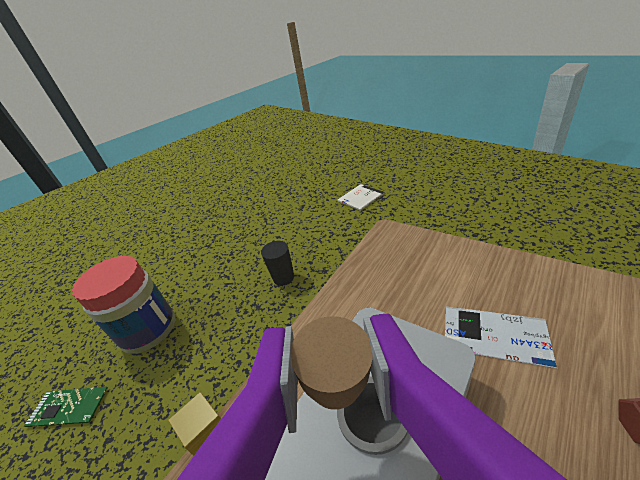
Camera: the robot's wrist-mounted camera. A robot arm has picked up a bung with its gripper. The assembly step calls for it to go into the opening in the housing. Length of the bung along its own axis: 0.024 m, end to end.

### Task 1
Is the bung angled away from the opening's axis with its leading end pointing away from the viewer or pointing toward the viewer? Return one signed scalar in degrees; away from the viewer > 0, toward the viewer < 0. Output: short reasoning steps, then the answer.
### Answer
Leading end at (334, 382)
20 mm back along its center line: (331, 356)
If it were straight, that would be at (327, 354)
The difference has a component of 2.9 px toward the viewer
At about 2.45 px/mm, that's 2.9 / 2.45 = 1.2 mm
Its rear end leans asin(1.2 / 20) = 3° that way, so its leading end points away from the viewer
Final answer: +3

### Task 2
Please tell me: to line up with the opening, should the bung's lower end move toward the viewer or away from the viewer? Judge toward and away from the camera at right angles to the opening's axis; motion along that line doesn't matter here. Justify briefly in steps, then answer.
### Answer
Leading end at (334, 382), opening at (372, 411)
Gap along the axis ≈ 41.2 mm
Pushed straight in, it lands at (346, 425)
Its miss has a component of 9.0 px toward the viewer
Scale that way ≈ 2.17 px/mm
Offset = 9.0 / 2.17 = 4.1 mm
Final answer: Away

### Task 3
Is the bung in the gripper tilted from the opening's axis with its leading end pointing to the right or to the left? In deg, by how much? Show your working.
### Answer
Leading end at (334, 382)
20 mm back along its center line: (331, 356)
If it were straight, that would be at (327, 354)
The difference has a component of 3.9 px to the right
At about 2.74 px/mm, that's 3.9 / 2.74 = 1.4 mm
Its rear end leans asin(1.4 / 20) = 4° that way, so its leading end points to the left
Final answer: 4° left

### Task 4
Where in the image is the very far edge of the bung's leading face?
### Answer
(331, 357)

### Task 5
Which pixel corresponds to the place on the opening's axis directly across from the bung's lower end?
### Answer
(366, 366)
